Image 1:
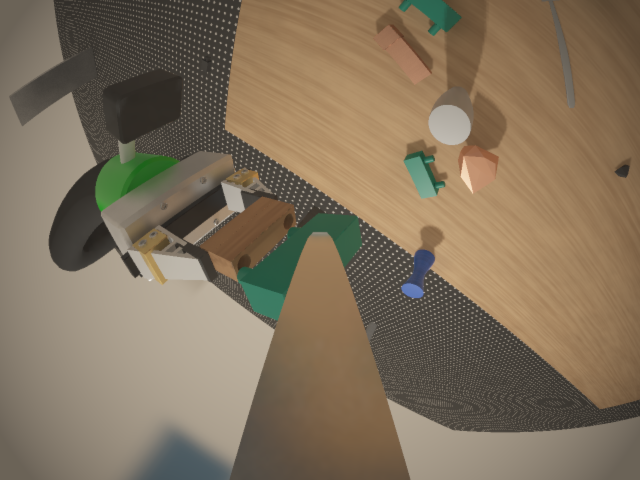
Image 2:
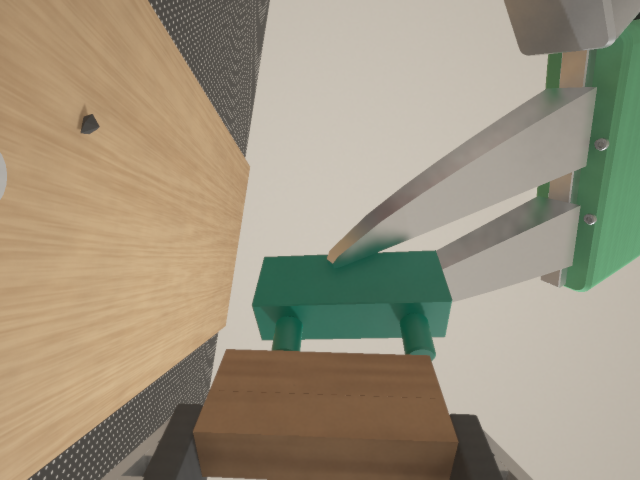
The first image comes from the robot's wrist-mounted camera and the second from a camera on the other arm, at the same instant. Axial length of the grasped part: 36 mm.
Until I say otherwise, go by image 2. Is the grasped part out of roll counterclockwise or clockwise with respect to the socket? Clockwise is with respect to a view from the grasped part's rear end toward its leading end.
Clockwise

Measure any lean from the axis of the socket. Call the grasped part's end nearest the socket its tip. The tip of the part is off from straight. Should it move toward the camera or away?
toward

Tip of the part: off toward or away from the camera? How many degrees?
Away, 12.6°

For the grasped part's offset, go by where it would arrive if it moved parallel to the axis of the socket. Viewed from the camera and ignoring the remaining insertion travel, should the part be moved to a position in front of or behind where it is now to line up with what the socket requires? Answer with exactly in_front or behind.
in_front

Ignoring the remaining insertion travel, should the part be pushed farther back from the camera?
No.

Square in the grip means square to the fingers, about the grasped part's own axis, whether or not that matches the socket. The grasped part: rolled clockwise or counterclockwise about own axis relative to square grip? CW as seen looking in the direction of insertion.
Counterclockwise
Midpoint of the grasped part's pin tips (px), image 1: (269, 253)
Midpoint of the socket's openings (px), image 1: (268, 240)
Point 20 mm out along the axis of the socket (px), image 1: (299, 252)
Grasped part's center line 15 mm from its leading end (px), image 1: (292, 257)
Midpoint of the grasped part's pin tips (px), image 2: (351, 358)
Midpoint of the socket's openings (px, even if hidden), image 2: (326, 371)
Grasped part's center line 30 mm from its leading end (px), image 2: (349, 282)
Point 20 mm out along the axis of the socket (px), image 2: (328, 323)
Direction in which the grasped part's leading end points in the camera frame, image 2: [-0.04, 0.60, -0.80]
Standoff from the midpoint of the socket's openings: 6 mm
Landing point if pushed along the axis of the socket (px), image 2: (352, 374)
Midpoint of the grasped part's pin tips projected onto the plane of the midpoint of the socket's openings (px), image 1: (260, 249)
